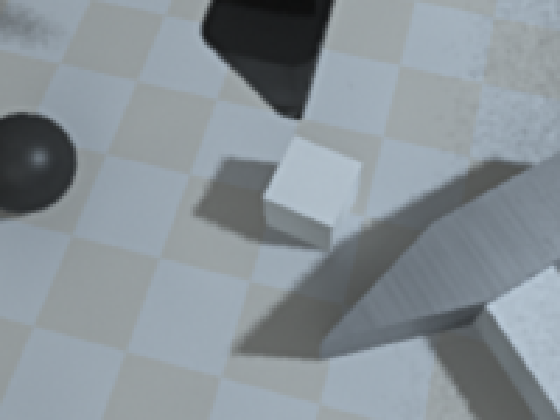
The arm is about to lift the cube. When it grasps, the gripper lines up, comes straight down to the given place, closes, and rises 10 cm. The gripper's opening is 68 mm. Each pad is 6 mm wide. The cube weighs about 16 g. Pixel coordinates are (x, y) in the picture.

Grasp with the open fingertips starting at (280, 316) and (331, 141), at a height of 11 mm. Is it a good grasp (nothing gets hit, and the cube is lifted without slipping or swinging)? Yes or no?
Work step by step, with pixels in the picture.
Way in: clear.
The fingers overlap it by 15 mm from their tips.
Width at the pads: 26 mm
Once gripped, the pads press on it about 5° from head-on.
Weight: about 16 g
Center of mass: (313, 194), 1 mm horizontally from the middle of where it's gripped
The pads can hold that.
Answer: Yes
